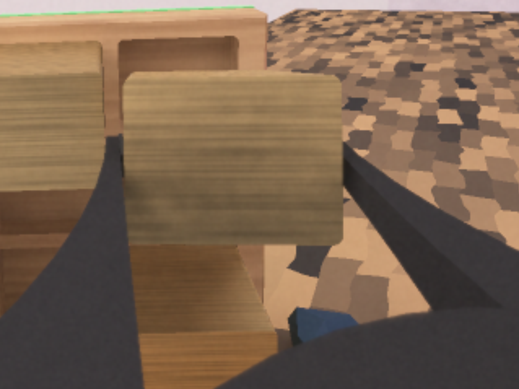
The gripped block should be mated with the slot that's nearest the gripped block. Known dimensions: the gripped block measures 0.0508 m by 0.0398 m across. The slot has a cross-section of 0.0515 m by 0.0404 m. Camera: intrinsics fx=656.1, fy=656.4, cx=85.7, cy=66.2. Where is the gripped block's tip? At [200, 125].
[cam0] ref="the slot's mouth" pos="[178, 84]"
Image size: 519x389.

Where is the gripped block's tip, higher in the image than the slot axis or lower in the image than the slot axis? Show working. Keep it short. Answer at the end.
Tip at [200, 125], slot at [178, 84]
Gap along the axis ≈ 46.2 mm
Pushed straight in, it lands at [183, 96]
Its miss has a component of 12.0 px toward the bottom of the picture
Scale that way ≈ 2.26 px/mm
Offset = 12.0 / 2.26 = 5.3 mm
Answer: lower
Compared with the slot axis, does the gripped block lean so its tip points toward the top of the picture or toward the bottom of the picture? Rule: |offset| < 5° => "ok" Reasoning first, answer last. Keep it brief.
Tip at [200, 125]
50 mm back along its center line: [215, 142]
If it were straight, that would be at [226, 173]
The difference has a component of 29.1 px toward the top of the picture
At about 3.33 px/mm, that's 29.1 / 3.33 = 8.7 mm
Its back end leans asin(8.7 / 50) = 10° that way, so its tip points toward the bottom of the picture
Answer: down
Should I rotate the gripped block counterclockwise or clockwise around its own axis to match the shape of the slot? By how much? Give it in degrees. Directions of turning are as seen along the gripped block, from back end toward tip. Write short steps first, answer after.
Across its tip, its midline runs from [129, 126] to [271, 125]
Matched to the slot, that would run from [129, 127] to [271, 124]
So it's rolled about 1° clockwise
Answer: 1° counterclockwise
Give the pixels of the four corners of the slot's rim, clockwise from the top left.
[117, 39], [238, 35], [238, 127], [120, 131]
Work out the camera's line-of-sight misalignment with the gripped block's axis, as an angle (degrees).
8
